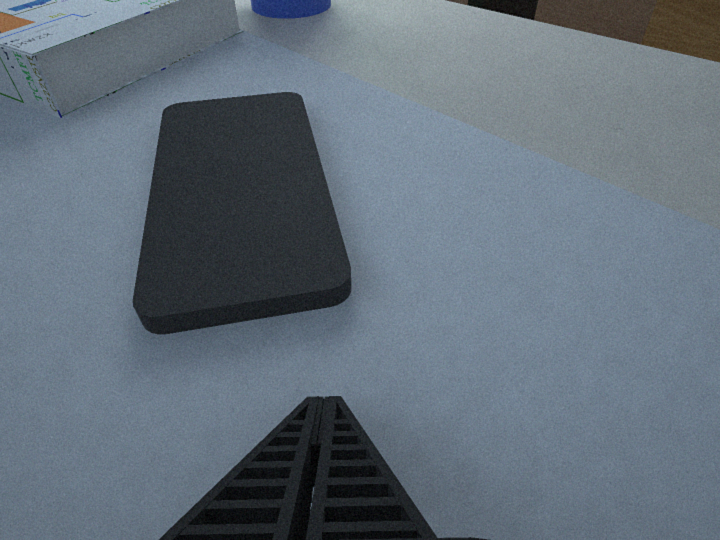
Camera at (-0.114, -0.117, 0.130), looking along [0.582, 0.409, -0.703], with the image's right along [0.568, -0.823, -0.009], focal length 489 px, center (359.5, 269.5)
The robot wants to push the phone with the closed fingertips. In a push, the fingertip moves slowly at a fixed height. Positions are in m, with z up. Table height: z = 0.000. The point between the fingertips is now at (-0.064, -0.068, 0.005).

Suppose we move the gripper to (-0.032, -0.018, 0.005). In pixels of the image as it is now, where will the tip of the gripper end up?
(266, 275)

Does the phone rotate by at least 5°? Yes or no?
No

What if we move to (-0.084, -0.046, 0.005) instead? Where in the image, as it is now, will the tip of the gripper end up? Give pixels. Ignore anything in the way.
(215, 428)

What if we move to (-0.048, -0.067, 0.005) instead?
(353, 371)

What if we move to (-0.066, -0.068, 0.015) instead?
(318, 399)

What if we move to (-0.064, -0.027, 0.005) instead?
(220, 347)

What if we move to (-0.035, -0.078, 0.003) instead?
(407, 364)
